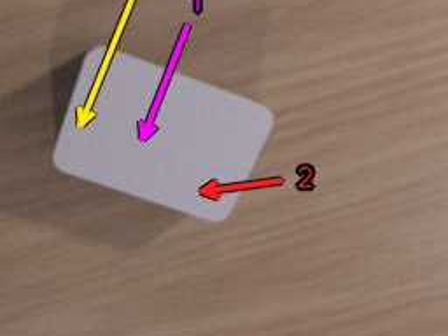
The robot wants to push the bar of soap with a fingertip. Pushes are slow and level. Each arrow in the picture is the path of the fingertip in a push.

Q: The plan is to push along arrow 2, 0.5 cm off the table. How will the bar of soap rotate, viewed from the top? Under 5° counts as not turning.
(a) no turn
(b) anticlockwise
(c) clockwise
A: c
